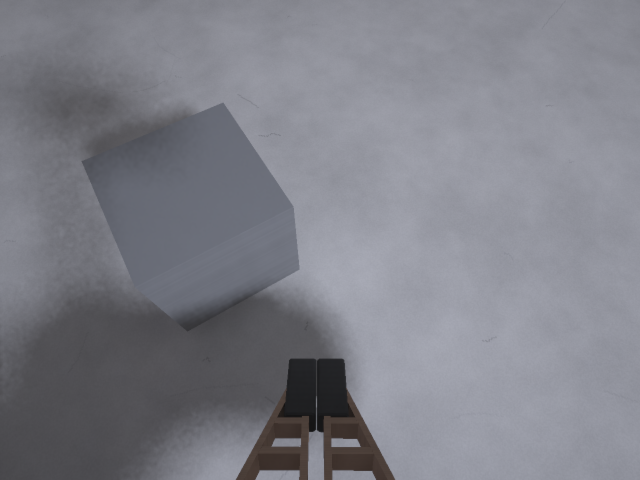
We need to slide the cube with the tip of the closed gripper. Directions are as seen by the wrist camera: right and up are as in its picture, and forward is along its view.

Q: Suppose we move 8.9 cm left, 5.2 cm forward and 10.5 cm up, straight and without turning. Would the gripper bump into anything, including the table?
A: Yes
